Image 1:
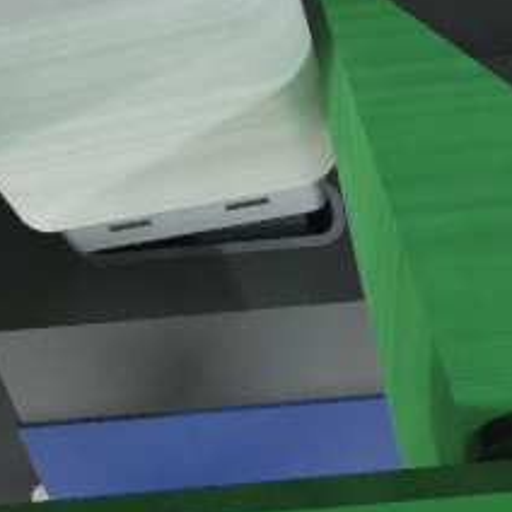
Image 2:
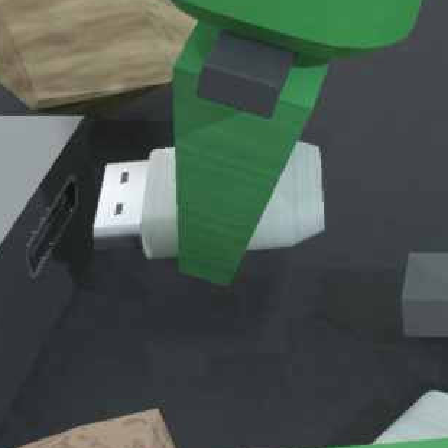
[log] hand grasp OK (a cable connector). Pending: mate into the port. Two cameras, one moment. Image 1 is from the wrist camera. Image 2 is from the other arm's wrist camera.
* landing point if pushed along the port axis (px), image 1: (197, 250)
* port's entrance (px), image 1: (207, 221)
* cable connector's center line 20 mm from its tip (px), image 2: (209, 196)
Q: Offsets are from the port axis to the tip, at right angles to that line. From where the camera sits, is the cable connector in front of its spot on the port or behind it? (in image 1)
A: in front
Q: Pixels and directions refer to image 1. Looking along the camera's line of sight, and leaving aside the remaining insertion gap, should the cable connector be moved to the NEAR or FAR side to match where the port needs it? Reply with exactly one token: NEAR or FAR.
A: FAR
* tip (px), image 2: (101, 206)
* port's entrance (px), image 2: (53, 224)
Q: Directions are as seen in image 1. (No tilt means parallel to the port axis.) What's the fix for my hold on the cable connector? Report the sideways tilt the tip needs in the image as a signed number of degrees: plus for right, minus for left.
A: -11°
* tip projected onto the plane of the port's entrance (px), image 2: (52, 206)
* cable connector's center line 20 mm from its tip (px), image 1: (143, 110)
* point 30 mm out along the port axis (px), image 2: (210, 227)
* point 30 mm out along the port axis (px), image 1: (199, 66)
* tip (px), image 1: (195, 209)
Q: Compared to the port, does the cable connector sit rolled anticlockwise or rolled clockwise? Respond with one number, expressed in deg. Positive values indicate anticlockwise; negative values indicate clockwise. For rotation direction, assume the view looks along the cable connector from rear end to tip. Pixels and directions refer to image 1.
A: 0
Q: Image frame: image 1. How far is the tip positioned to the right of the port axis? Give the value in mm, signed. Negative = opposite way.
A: -1
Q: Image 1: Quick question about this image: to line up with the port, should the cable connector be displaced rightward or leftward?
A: It should be displaced rightward.
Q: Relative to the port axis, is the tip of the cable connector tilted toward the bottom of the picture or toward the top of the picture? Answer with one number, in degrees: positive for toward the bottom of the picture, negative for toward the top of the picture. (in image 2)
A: 6
